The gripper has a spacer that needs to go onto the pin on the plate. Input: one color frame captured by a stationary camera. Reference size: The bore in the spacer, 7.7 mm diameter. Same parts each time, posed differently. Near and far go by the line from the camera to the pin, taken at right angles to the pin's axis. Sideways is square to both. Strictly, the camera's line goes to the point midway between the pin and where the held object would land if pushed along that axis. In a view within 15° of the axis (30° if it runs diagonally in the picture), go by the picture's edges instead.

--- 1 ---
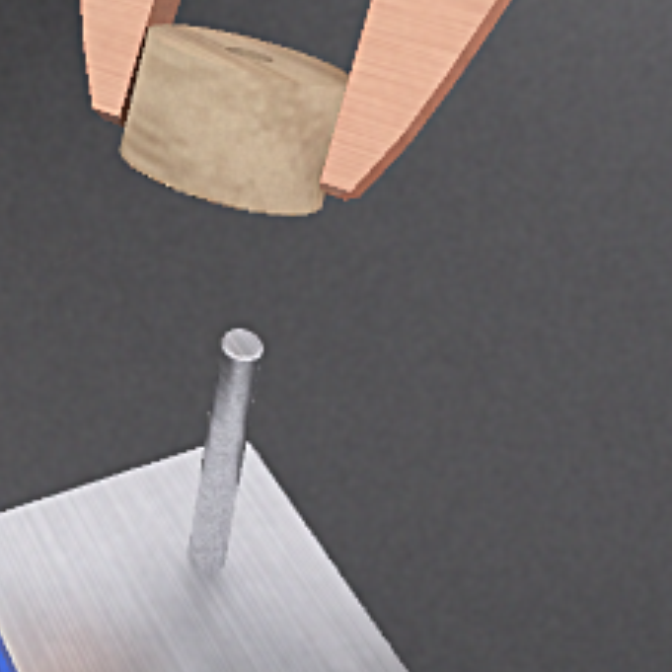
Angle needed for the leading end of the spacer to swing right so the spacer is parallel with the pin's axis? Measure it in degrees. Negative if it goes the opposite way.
5
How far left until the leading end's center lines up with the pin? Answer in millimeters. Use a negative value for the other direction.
-7.5
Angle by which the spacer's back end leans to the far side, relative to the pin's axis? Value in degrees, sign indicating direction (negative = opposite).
26
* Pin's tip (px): (242, 343)

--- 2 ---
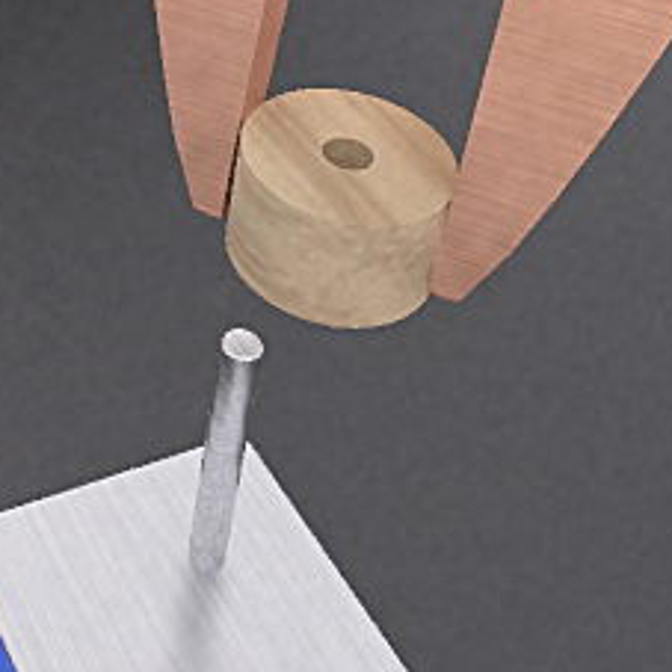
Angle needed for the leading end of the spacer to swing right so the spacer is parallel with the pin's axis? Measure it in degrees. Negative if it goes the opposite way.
0
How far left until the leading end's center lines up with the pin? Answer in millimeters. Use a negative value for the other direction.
10.6
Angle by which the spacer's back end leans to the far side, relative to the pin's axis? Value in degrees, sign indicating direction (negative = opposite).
0
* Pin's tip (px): (242, 343)

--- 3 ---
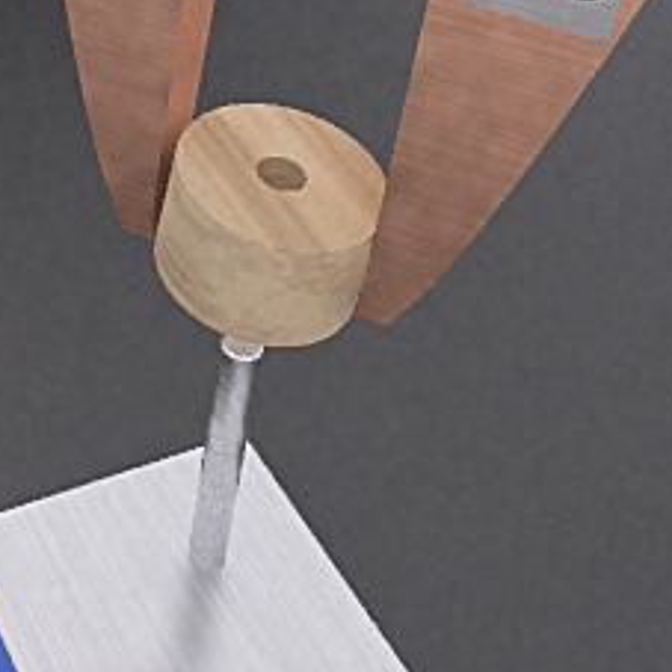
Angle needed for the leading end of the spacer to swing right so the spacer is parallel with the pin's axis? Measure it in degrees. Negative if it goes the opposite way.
5
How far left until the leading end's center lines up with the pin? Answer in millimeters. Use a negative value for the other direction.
0.0
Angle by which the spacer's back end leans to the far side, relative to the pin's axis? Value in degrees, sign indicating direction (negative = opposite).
-1
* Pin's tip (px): (242, 343)

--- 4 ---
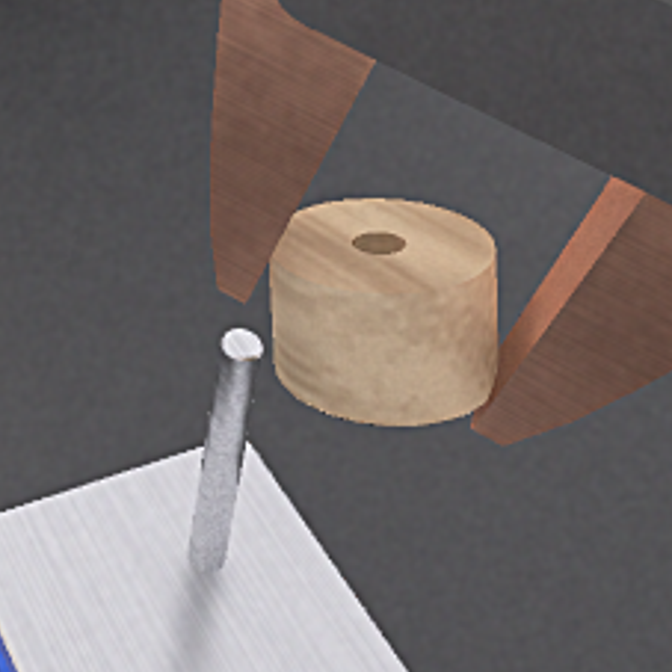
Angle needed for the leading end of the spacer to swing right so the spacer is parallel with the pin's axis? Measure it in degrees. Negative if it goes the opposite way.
-13
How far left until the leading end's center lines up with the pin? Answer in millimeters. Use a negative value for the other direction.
21.6
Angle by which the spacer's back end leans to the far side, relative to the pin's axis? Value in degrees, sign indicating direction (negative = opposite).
16
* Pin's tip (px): (242, 343)

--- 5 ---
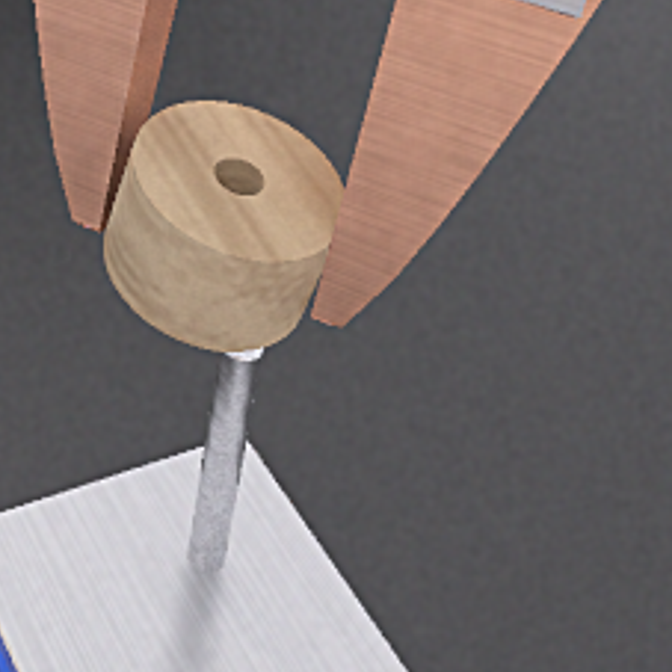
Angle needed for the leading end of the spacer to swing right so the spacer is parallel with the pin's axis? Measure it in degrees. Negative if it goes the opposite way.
9
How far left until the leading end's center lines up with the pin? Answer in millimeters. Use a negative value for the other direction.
-7.7
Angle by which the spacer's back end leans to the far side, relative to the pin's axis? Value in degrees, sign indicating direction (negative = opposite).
-2
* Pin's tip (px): (242, 343)

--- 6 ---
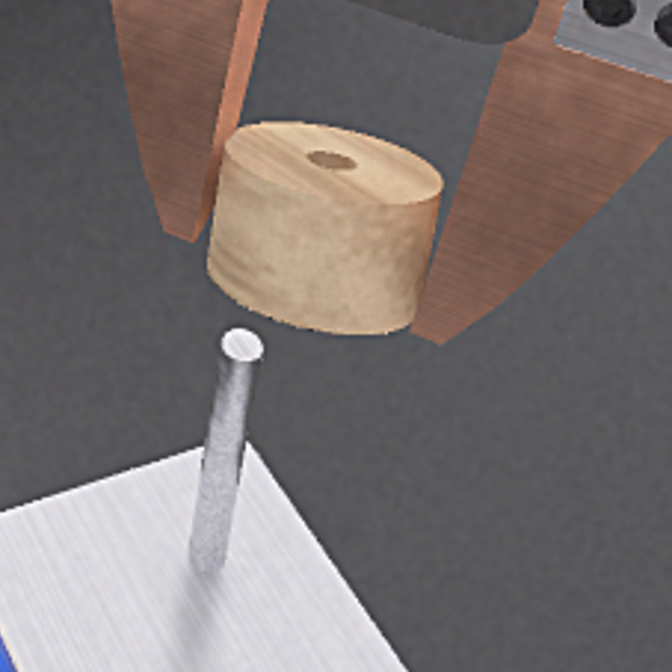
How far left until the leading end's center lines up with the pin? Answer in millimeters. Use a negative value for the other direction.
8.9
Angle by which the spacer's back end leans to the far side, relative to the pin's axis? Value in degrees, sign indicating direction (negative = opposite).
19
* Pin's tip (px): (242, 343)

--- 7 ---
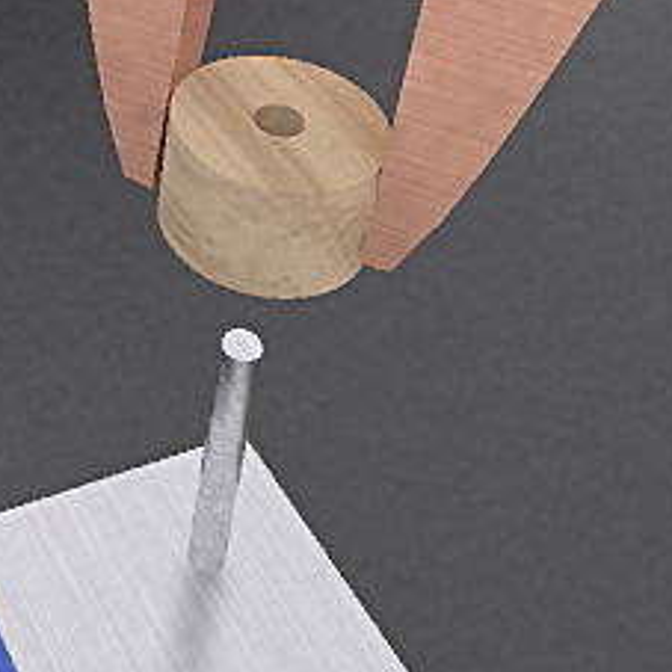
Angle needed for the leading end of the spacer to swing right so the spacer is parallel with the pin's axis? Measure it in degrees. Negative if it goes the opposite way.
0
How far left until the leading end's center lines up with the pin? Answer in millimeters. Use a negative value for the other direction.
0.0
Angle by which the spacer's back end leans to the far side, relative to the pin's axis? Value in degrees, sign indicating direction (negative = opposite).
0
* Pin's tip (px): (242, 343)

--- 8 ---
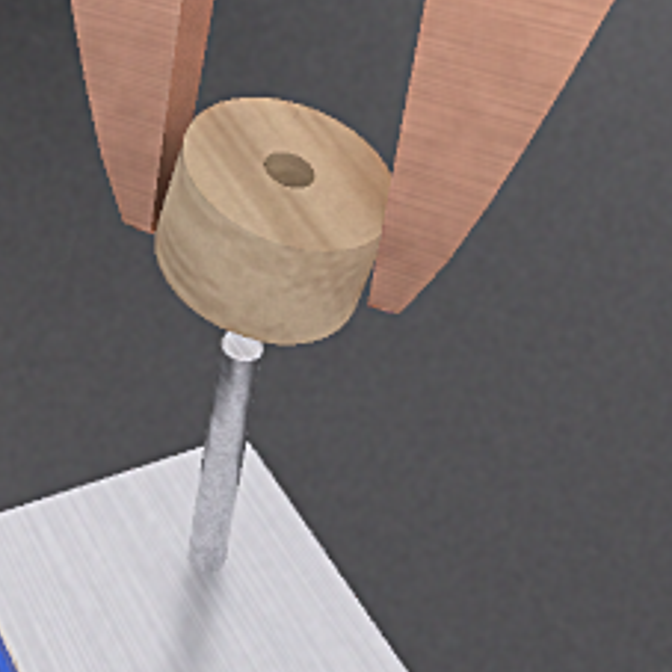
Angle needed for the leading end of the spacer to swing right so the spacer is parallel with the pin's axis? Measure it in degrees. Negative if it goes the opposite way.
8
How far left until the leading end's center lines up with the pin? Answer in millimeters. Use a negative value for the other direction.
0.0
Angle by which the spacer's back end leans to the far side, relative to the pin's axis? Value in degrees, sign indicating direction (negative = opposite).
-1
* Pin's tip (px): (242, 343)
